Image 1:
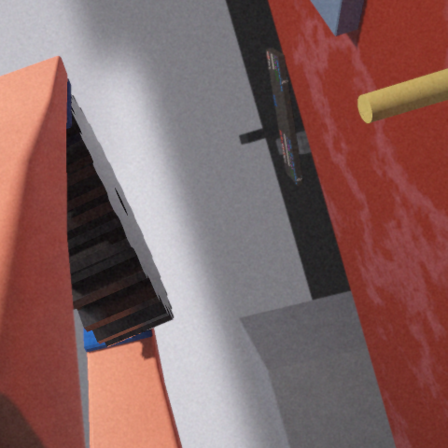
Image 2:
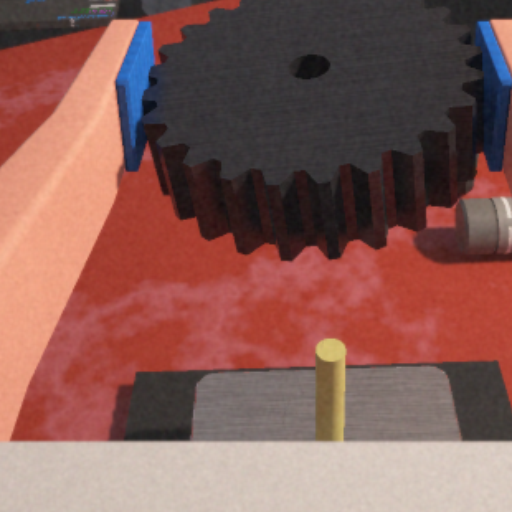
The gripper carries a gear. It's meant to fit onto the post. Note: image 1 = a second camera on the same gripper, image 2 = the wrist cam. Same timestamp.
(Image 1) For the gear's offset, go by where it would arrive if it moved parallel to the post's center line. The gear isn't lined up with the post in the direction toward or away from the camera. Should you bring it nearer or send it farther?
Farther
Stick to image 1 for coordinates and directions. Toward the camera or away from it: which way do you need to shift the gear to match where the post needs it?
Away
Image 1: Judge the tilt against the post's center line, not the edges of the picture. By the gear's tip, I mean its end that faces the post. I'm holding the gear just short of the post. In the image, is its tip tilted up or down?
Up
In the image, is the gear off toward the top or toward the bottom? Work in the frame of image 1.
Bottom
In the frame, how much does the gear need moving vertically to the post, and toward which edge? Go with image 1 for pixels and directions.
3.6 mm, toward the top edge
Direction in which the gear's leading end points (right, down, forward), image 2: [0.11, 0.84, 0.54]
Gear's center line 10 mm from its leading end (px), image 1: (75, 222)
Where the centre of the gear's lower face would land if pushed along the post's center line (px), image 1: (373, 127)
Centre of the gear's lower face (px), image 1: (121, 201)
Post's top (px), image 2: (330, 349)
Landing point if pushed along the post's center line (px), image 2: (318, 363)
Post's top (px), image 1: (364, 109)
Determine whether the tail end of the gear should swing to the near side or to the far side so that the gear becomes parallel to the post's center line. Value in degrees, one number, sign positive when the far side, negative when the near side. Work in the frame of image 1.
1
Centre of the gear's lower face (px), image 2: (318, 137)
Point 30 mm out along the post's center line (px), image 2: (332, 215)
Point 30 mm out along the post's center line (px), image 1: (202, 158)
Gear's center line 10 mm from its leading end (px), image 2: (311, 83)
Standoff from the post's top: 47.3 mm
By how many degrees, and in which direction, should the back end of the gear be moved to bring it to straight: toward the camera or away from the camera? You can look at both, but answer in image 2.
6°, away from the camera
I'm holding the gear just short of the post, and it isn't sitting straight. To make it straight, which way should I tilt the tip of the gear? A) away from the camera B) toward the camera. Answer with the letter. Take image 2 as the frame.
B
